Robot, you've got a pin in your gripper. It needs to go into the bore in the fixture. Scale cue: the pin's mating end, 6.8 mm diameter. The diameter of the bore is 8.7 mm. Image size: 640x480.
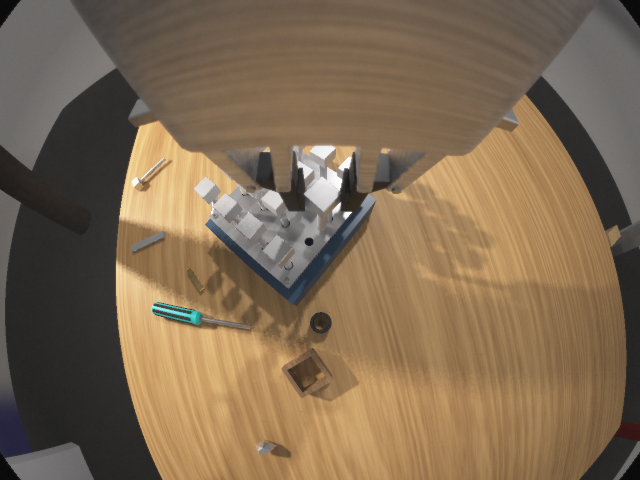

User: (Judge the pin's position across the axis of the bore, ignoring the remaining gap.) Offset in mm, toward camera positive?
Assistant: -1.8 mm

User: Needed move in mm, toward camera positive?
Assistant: 1.8 mm

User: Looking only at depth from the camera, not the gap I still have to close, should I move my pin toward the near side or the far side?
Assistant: Toward the near side.

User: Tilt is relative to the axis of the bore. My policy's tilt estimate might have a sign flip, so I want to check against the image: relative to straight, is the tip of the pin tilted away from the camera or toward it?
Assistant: The tip is tilted away from the camera.

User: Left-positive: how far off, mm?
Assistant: -12.5 mm

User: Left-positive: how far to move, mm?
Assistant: 12.5 mm
